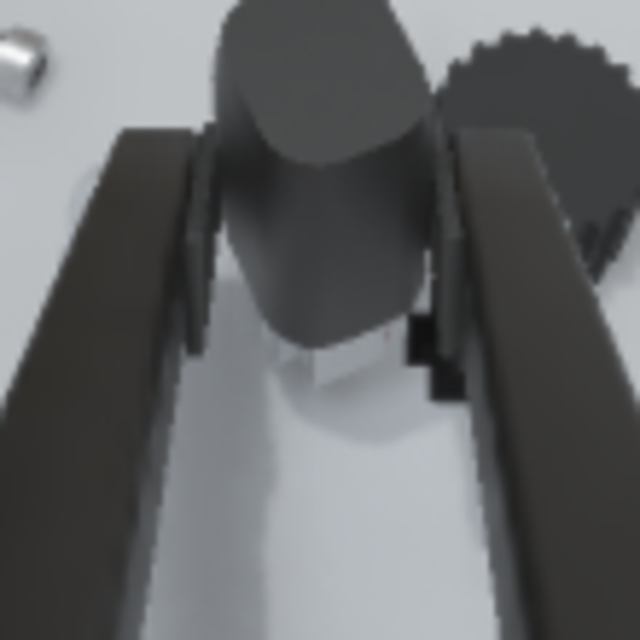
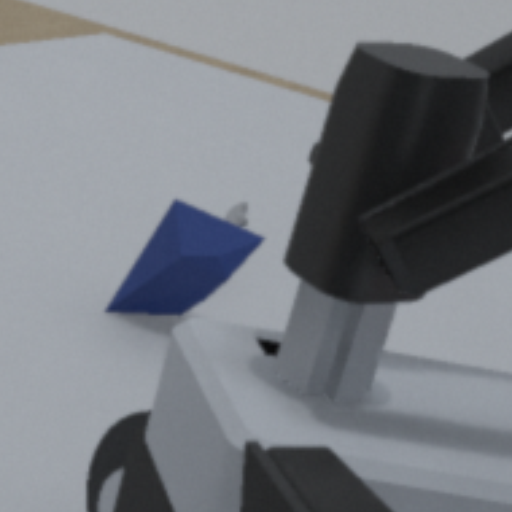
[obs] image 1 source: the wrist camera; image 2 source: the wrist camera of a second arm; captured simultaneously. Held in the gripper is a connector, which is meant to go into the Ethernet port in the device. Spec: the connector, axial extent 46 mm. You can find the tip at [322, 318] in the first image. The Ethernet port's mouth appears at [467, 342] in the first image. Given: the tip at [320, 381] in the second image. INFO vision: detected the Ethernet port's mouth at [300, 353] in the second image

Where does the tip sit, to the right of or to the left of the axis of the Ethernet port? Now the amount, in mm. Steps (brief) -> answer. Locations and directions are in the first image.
Tip at [322, 318], Ethernet port at [467, 342]
Gap along the axis ≈ 1.0 mm
Pushed straight in, it lands at [322, 323]
Its miss has a component of 145.4 px to the left
Scale that way ≈ 10.99 px/mm
Offset = 145.4 / 10.99 = 13.2 mm
Answer: 13.2 mm left

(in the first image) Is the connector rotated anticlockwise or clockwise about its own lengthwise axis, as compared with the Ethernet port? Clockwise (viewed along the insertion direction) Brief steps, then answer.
Across its tip, its midline runs from [278, 337] to [367, 300]
Matched to the Ethernet port, that would run from [274, 316] to [371, 321]
So it's rolled about 27° anticlockwise
Answer: Anticlockwise

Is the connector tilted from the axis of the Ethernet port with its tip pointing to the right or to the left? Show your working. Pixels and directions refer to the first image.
Tip at [322, 318]
30 mm back along its center line: [323, 163]
If it were straight, that would be at [352, 165]
The difference has a component of 27.7 px to the left
At about 12.57 px/mm, that's 27.7 / 12.57 = 2.2 mm
Its top leans asin(2.2 / 30) = 4° that way, so its tip points to the right
Answer: Right
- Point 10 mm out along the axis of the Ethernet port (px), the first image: [482, 297]
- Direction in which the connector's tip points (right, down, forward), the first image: [-0.04, 0.59, 0.80]
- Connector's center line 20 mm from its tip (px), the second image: [363, 246]
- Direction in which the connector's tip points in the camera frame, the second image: [-0.19, 0.92, 0.34]
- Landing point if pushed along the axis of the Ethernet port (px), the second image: [319, 388]

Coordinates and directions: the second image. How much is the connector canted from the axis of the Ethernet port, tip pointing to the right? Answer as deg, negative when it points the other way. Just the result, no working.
-1
